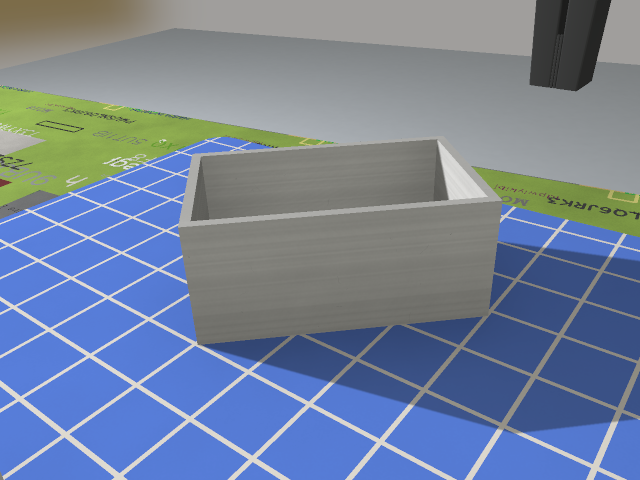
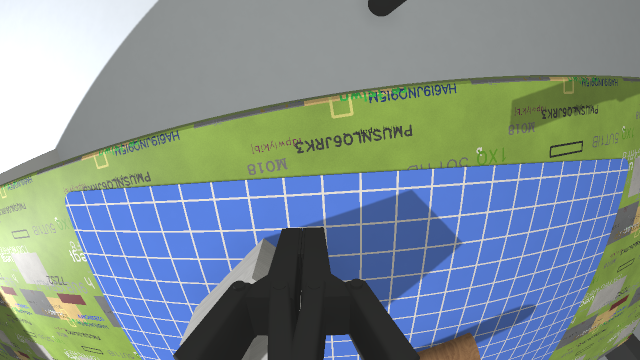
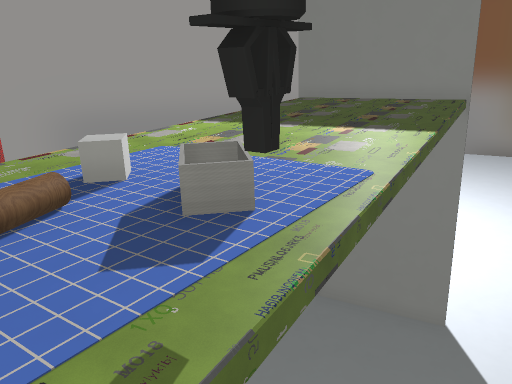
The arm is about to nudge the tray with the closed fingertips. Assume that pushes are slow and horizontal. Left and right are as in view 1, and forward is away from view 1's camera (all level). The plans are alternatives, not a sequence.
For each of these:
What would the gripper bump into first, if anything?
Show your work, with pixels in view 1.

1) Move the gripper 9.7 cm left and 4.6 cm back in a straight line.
Path of the gripper's tip: (560, 82) to (352, 120)
Height above the table: 7.2 cm to 7.2 cm
Nothing is in the way.
Answer: Nothing

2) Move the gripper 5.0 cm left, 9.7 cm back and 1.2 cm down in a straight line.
Path of the gripper's tip: (560, 82) to (506, 199)
Height above the table: 7.2 cm to 6.1 cm
Nothing is in the way.
Answer: Nothing

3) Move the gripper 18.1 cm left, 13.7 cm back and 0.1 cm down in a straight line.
Path of the gripper's tip: (560, 82) to (47, 243)
Height above the table: 7.2 cm to 7.1 cm
Nothing is in the way.
Answer: Nothing
